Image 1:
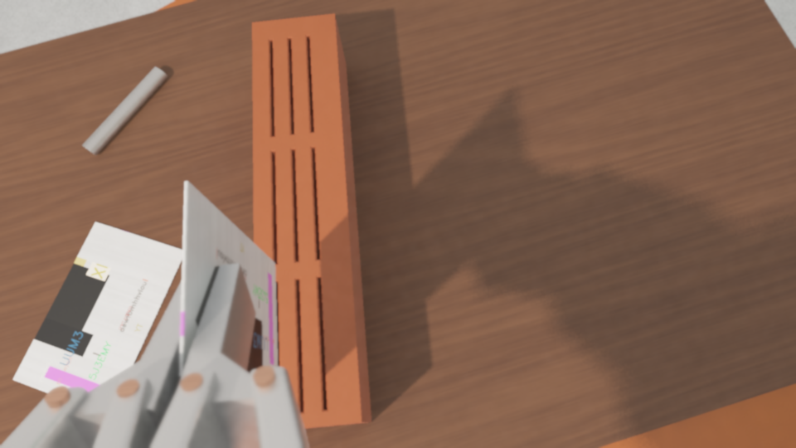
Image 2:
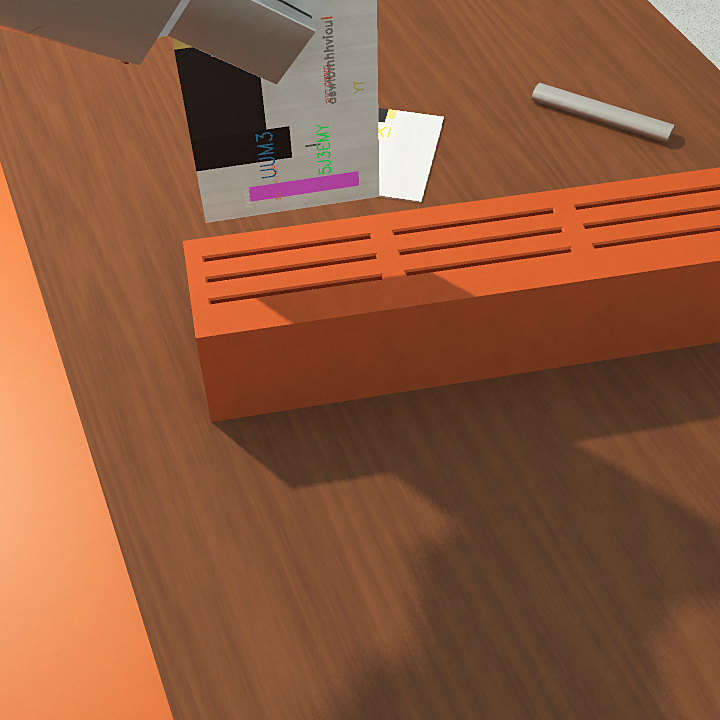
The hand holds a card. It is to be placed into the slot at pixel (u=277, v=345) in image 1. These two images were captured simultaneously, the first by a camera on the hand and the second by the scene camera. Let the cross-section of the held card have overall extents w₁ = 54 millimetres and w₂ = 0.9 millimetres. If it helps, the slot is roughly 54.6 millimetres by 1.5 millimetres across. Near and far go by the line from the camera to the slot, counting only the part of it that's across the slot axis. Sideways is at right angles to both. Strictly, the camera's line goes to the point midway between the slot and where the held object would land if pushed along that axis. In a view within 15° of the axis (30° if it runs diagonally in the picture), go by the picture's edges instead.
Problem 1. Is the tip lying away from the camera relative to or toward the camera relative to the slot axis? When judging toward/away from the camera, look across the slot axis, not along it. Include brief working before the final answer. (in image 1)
Image 1: tip at (276, 332), slot at (277, 345)
Image 2: tip at (293, 209), slot at (288, 247)
Let g be the gap along the axis, d the offset away from image 1's camera, and s the offset downward in image 1
s ≈ -4.2 mm
In image 1 it looks 2.7 mm out along the axis: 0.28 g + 0.96 d + 0.03 s = 2.7
In image 2 it looks 11.5 mm out along the axis: 0.71 g + 0.63 d + 0.32 s = 11.5
Solving: g = 20.9 mm, d = -3.1 mm
Final answer: Toward
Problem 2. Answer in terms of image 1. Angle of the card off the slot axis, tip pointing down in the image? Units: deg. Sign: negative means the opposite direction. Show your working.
Tip at (276, 332)
50 mm back along its center line: (233, 310)
If it were straight, that would be at (233, 307)
The difference has a component of 3.5 px down in the image
At about 3.49 px/mm, that's 3.5 / 3.49 = 1.0 mm
Its rear end leans asin(1.0 / 50) = 1° that way, so its tip points up in the image
Final answer: -1
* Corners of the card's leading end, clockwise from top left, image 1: (273, 266), (275, 266), (279, 402), (276, 402)
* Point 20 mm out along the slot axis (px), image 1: (264, 338)
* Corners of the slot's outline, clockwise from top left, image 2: (206, 256), (367, 234), (368, 237), (207, 260)
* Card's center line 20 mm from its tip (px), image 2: (288, 158)
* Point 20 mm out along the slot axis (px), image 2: (284, 201)
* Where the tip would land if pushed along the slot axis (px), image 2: (296, 256)
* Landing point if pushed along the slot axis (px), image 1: (288, 339)
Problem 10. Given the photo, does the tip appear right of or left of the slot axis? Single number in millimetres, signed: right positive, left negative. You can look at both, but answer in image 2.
2.4
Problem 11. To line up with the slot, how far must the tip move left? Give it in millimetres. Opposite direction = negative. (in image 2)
2.4
